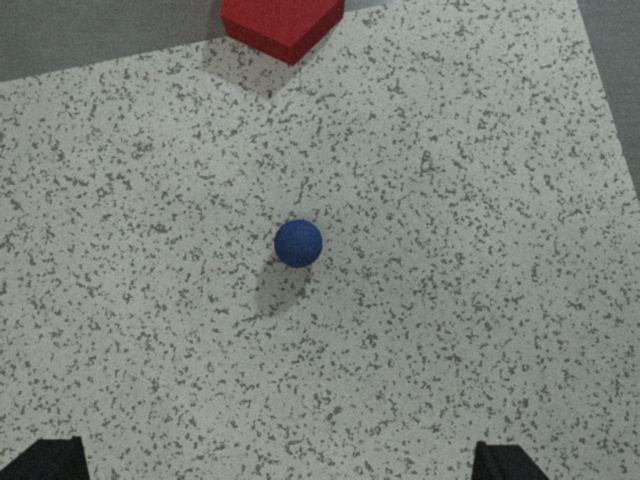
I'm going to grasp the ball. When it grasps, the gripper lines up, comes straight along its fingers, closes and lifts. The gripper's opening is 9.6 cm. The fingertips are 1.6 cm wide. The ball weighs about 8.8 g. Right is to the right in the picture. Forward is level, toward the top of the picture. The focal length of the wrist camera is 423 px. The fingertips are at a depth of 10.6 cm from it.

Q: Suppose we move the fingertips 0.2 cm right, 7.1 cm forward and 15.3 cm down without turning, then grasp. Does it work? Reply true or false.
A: true

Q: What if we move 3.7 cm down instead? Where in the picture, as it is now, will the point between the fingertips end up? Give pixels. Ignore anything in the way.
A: [290, 417]
